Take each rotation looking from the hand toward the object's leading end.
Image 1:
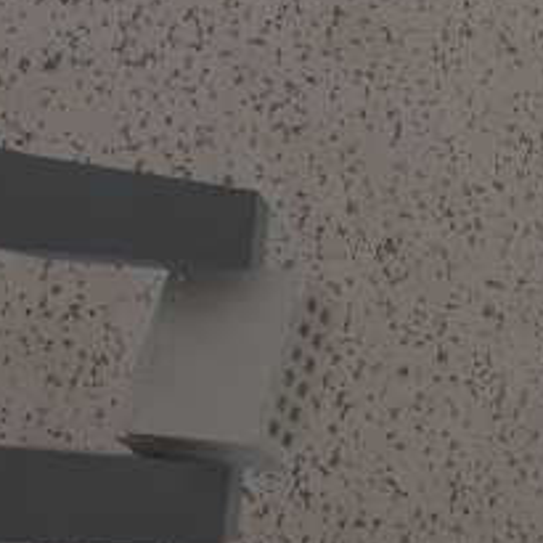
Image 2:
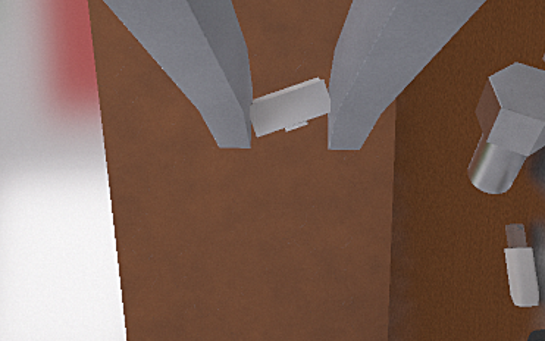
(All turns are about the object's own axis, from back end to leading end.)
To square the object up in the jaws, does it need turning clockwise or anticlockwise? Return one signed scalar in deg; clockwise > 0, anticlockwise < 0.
20

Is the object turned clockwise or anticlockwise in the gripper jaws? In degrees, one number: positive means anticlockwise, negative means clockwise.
20
